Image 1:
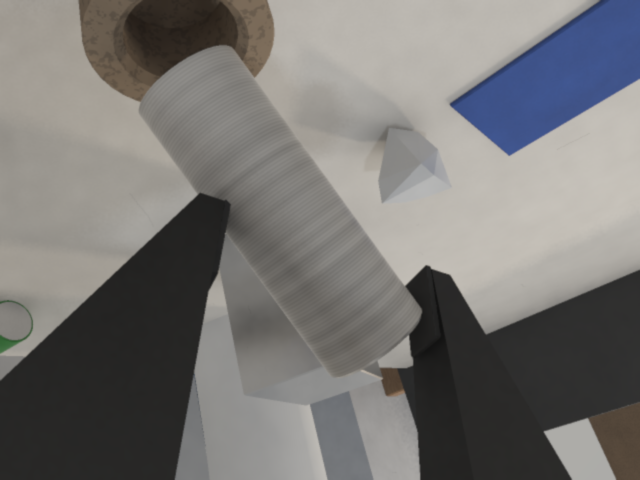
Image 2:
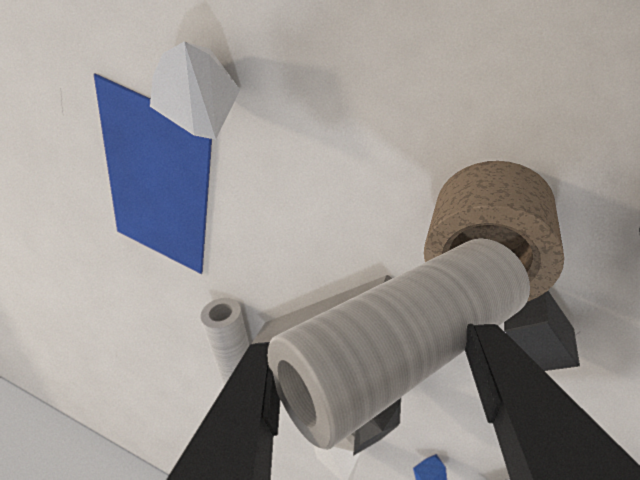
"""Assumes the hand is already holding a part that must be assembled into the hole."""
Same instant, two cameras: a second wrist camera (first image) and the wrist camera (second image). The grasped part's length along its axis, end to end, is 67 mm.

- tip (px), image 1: [188, 84]
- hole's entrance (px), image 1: [183, 44]
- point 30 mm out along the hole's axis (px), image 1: [206, 156]
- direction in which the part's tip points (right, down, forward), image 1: [-0.59, -0.81, -0.02]
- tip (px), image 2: [488, 277]
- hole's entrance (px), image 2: [488, 260]
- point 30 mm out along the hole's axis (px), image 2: [484, 334]
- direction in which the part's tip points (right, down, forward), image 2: [0.81, -0.29, 0.52]
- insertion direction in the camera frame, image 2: [0.37, -0.57, 0.73]
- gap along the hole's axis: 9.8 mm
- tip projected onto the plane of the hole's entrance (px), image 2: [489, 256]
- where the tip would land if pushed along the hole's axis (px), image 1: [181, 50]
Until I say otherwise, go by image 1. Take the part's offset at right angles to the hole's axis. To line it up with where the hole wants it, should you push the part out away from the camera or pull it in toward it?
Pull in
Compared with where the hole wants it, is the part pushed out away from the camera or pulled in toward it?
Pushed out
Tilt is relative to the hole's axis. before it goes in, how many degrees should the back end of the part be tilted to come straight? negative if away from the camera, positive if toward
+23°
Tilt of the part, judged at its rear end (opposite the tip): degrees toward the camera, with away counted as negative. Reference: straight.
-23°
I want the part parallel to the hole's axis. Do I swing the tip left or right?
right
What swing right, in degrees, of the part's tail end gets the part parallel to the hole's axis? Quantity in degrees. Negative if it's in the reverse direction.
-24
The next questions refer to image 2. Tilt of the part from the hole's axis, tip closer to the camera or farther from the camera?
farther
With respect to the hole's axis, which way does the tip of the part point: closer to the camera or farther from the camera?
farther
